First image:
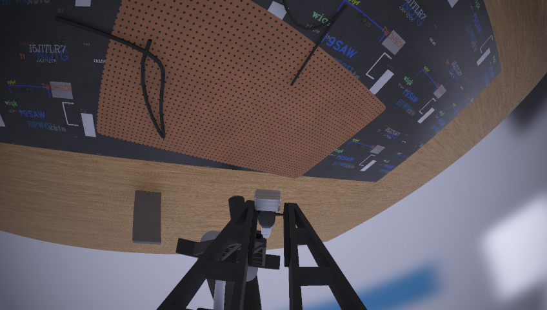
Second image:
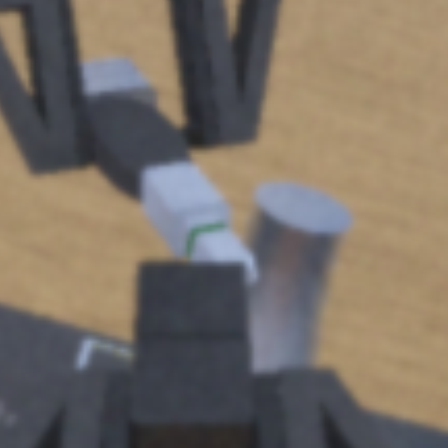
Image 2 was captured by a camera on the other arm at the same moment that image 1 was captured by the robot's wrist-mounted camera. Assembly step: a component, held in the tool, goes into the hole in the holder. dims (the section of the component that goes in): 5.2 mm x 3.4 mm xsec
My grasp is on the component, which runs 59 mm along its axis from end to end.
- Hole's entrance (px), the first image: [258, 236]
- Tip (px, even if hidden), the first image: [266, 236]
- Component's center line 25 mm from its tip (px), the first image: [266, 222]
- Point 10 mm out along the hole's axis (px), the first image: [262, 233]
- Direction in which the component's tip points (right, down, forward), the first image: [-0.04, 0.63, 0.78]
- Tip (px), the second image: [237, 276]
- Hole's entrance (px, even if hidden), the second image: [191, 298]
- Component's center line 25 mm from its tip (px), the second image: [161, 178]
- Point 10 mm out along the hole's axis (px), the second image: [190, 243]
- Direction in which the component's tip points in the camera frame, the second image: [0.32, 0.38, -0.87]
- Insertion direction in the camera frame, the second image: [0.00, 0.48, -0.88]
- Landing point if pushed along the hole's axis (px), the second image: [238, 297]
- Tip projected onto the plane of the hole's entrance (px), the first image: [264, 237]

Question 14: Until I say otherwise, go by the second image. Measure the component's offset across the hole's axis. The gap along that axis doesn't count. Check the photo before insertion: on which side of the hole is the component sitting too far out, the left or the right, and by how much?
The right, 5 mm

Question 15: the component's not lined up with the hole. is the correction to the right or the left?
to the left

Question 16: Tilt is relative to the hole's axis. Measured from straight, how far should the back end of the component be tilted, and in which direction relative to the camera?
5°, toward the camera

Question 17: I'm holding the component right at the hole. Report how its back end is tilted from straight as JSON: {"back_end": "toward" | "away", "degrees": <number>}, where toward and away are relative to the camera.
{"back_end": "away", "degrees": 5}

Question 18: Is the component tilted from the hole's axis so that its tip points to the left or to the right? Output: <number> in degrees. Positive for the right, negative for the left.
+19

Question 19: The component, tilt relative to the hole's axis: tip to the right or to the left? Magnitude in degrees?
19° right

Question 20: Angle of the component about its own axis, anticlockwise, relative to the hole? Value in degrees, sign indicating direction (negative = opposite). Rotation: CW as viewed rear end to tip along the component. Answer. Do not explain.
0

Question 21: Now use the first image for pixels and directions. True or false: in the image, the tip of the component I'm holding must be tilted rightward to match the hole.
False

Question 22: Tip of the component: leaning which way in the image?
Right

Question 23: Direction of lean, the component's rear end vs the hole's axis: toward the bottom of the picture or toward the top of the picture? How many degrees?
6° up

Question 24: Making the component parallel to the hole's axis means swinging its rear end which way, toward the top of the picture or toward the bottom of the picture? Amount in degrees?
6° down
